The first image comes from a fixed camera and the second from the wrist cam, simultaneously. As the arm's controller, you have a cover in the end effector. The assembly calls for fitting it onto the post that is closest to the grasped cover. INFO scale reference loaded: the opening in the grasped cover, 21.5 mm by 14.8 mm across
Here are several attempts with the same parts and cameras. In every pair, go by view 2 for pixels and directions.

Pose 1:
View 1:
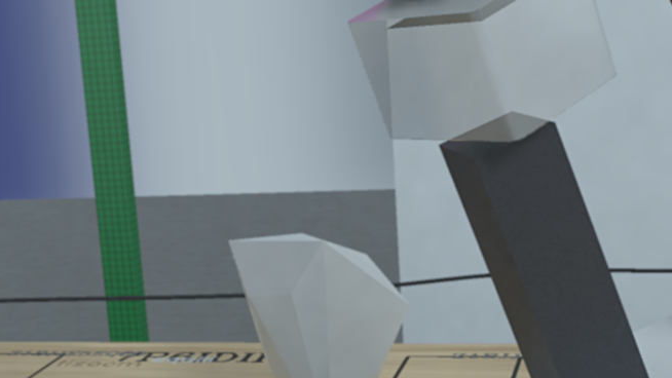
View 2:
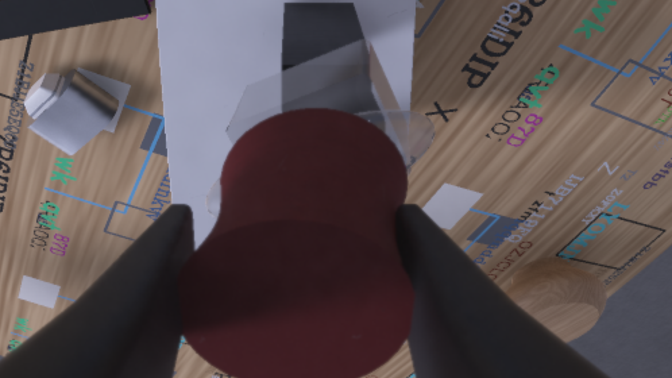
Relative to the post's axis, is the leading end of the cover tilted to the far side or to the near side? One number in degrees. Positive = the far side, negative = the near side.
0
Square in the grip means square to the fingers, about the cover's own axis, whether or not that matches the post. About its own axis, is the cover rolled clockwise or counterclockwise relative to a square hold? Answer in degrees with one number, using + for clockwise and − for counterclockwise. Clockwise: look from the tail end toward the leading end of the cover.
-25
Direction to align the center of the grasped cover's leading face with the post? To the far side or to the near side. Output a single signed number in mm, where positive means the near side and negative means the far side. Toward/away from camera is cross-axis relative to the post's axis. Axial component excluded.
2.1
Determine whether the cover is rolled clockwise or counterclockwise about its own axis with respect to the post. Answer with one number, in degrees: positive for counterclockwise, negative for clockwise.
25
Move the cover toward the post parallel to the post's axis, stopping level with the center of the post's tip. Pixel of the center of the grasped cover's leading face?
[325, 102]

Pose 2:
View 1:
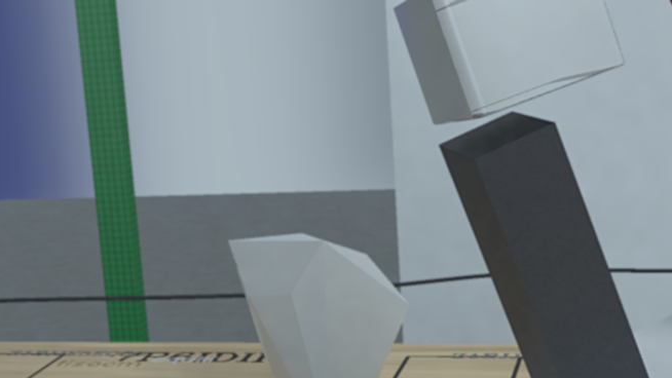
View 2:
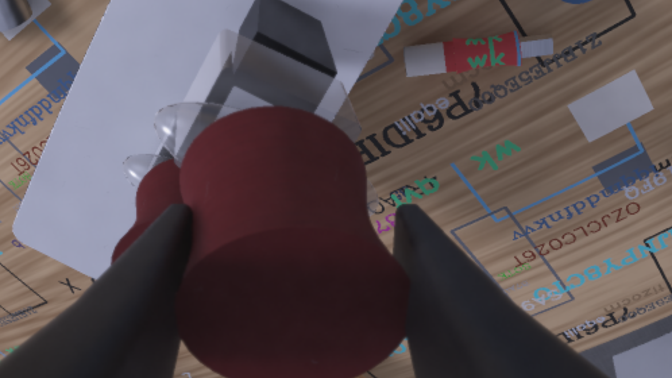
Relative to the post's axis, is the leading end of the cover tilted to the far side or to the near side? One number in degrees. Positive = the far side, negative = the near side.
-7
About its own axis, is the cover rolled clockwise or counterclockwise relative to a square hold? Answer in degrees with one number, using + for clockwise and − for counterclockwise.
29
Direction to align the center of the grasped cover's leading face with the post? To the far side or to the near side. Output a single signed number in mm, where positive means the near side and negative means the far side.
3.7
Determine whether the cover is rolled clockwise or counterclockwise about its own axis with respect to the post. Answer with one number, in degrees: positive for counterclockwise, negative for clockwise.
0
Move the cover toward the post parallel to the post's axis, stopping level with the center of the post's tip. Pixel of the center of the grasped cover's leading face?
[260, 94]

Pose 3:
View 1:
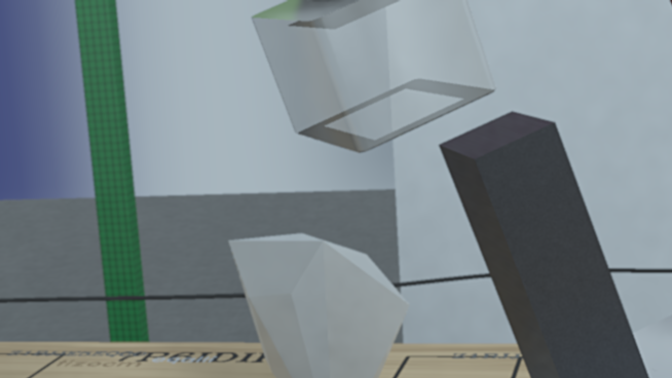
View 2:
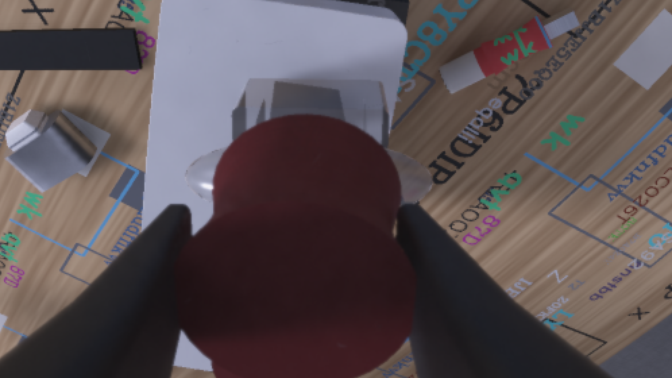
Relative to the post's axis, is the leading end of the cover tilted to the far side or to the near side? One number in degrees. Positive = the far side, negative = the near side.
-1
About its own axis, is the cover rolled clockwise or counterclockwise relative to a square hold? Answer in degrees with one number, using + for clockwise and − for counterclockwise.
0
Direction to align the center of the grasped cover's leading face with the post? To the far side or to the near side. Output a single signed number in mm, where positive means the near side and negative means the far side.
-13.6
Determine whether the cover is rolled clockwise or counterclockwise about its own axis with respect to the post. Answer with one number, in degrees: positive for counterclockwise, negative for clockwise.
8
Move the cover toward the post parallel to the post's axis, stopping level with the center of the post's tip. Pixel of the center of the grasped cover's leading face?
[312, 115]

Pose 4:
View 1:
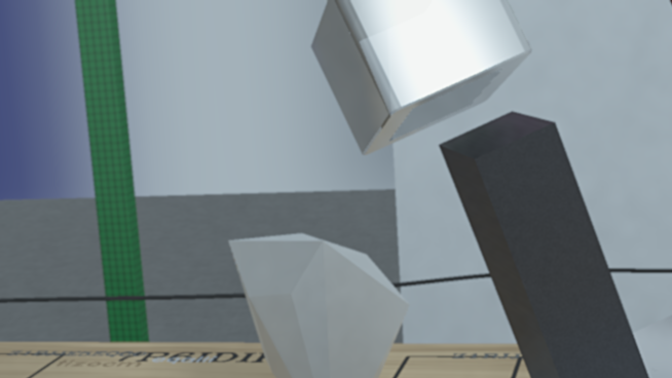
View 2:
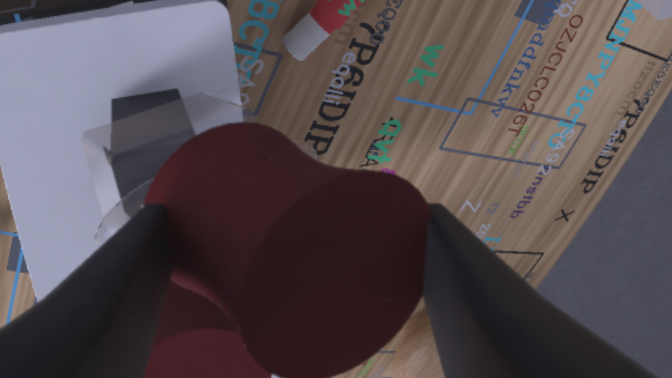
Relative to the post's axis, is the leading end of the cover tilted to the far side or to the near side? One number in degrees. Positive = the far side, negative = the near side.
0
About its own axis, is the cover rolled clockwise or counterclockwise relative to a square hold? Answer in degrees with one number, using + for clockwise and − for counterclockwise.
-12
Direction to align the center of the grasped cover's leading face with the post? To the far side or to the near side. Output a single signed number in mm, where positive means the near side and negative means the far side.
-5.9
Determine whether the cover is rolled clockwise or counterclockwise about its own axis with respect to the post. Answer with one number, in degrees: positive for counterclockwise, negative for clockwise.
4
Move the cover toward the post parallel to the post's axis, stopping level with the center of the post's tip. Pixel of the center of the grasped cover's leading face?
[155, 150]

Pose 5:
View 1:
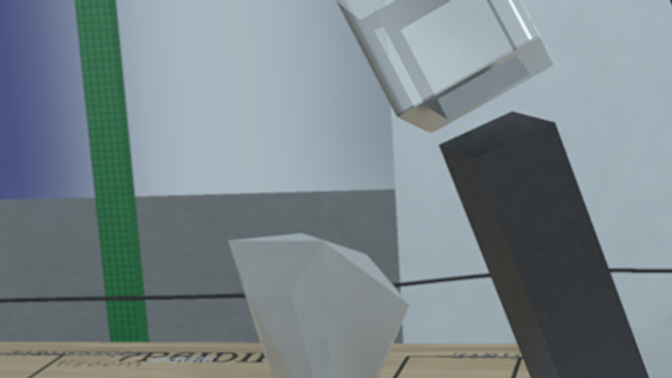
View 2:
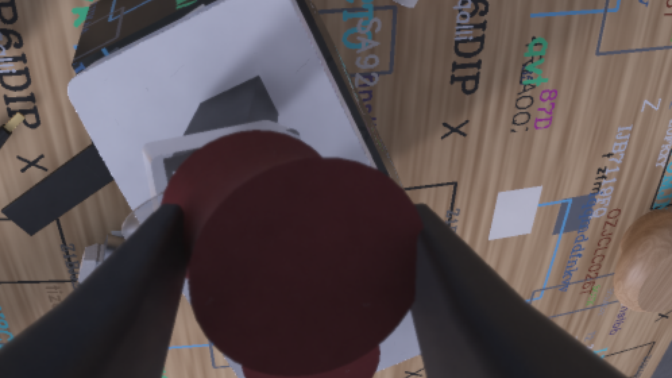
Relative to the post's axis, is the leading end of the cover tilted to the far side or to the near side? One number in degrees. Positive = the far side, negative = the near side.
16
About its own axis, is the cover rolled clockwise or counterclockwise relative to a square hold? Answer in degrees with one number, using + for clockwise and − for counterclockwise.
-10
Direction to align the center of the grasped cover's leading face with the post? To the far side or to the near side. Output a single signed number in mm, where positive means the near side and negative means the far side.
0.4
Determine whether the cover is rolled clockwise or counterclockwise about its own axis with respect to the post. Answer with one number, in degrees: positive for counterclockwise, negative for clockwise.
-18
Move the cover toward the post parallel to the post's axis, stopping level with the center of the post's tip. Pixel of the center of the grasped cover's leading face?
[220, 170]

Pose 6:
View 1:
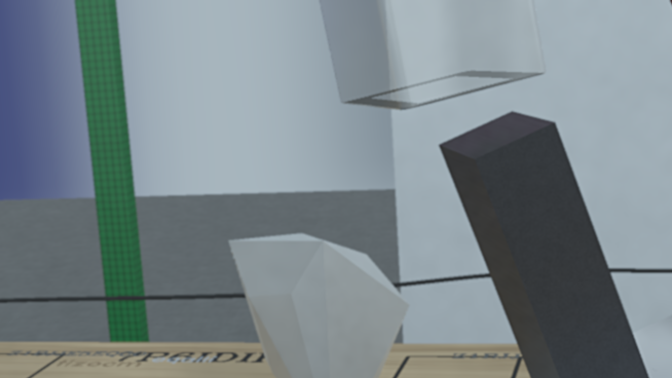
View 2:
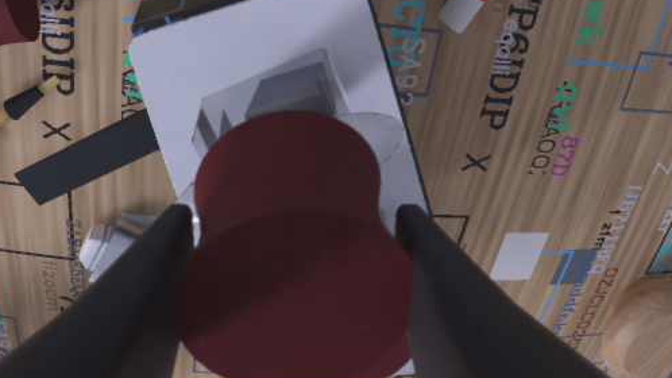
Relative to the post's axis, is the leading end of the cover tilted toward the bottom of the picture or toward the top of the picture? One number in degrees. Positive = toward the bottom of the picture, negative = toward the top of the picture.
-10
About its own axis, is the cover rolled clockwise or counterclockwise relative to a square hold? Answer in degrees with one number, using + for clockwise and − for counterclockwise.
-24
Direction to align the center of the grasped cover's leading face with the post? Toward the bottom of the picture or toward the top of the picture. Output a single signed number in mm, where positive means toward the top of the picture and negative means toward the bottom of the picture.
-5.3
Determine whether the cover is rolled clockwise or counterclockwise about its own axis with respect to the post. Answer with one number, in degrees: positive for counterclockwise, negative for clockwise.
7
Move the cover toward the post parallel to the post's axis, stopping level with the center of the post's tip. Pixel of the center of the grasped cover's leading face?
[284, 108]
